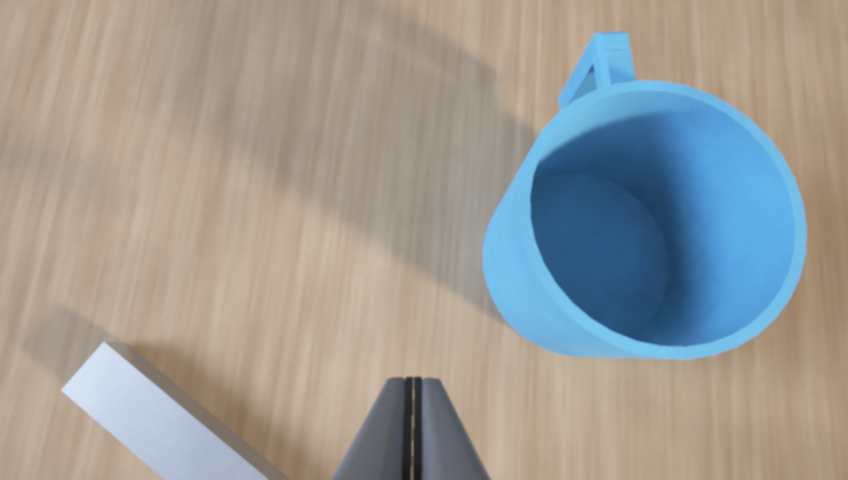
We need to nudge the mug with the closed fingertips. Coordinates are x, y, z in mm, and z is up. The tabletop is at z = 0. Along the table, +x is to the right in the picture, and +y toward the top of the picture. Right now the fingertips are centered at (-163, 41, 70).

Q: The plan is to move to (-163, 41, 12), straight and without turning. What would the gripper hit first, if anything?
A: Nothing

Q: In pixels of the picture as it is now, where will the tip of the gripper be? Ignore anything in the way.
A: (413, 376)

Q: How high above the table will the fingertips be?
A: 12 mm
